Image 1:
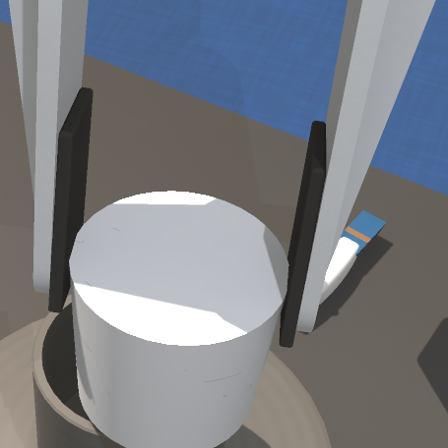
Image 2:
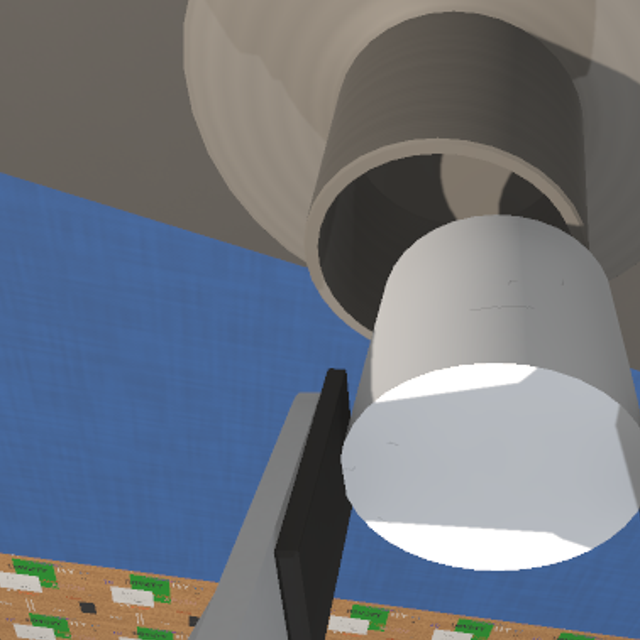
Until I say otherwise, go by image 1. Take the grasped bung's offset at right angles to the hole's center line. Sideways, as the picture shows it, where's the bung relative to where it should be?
Too far right
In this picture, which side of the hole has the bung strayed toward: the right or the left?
It has strayed toward the right.
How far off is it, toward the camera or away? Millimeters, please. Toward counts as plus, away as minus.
+8 mm
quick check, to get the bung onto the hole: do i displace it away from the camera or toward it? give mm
away from the camera, 8 mm
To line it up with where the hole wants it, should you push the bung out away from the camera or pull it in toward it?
Push out
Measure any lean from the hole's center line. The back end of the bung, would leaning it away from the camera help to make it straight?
No
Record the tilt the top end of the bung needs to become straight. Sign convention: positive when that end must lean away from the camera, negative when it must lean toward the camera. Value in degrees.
-4°
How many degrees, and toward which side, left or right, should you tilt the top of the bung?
2 degrees, left
